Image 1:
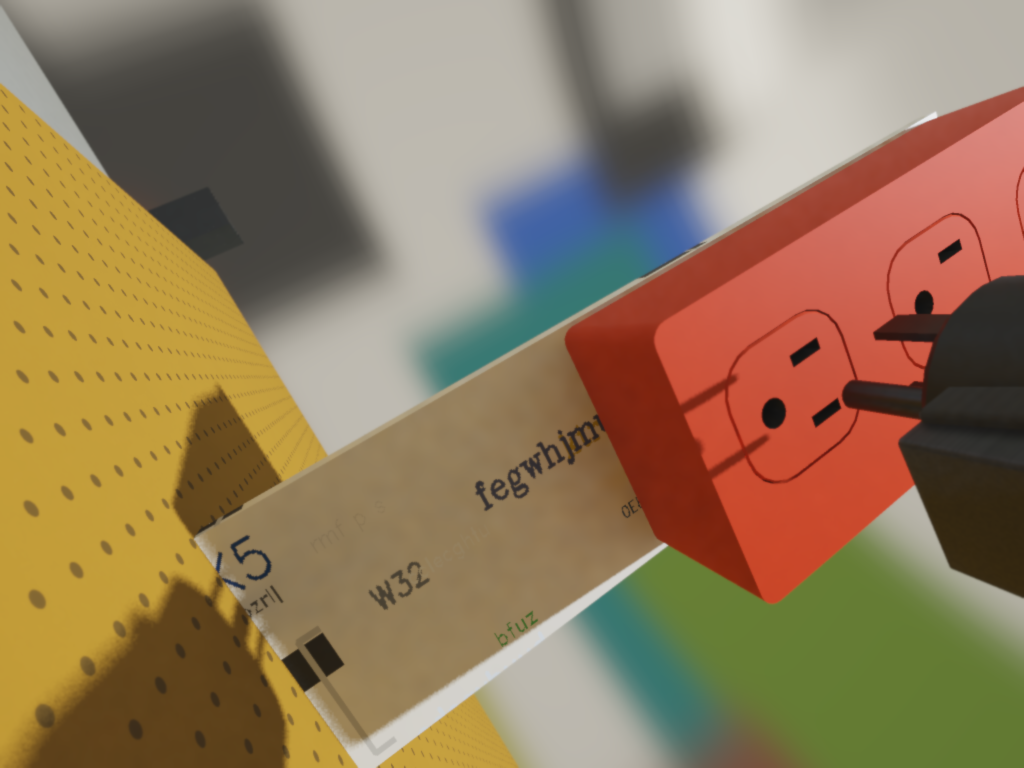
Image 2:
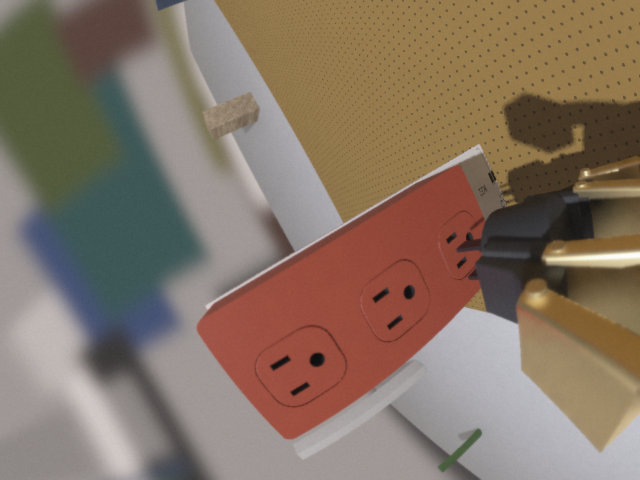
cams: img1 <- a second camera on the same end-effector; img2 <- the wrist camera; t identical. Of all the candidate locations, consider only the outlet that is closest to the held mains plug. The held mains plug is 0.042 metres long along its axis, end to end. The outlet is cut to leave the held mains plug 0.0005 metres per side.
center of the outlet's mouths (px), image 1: (796, 396)
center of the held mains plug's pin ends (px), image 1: (873, 375)
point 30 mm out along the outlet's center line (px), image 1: (995, 419)
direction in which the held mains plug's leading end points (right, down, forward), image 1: [-0.37, -0.12, 0.92]
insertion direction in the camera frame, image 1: [-0.34, -0.07, 0.94]
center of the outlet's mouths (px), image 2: (463, 244)
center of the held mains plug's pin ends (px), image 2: (472, 253)
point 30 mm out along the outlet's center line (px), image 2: (518, 239)
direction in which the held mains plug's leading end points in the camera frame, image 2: [-0.24, 0.12, 0.96]
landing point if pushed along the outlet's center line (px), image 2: (456, 254)
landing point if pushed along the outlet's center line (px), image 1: (819, 372)

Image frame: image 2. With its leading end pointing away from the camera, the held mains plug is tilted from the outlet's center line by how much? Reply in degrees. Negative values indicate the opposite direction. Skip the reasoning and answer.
1.4

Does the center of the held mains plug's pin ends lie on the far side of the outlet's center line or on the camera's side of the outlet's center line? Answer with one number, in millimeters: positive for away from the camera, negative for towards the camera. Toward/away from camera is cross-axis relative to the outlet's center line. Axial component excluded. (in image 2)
-5

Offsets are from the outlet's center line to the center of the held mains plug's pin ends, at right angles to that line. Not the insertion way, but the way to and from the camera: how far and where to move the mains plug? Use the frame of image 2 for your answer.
5 mm farther from the camera

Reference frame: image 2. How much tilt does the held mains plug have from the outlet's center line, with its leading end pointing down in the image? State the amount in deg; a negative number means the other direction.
2.4

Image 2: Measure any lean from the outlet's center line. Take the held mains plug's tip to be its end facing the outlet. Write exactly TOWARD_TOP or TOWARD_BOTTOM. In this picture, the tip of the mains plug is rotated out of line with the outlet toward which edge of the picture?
TOWARD_BOTTOM

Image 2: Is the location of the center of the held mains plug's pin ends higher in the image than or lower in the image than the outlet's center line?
lower

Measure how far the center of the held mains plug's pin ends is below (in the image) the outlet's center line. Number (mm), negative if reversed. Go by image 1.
-5
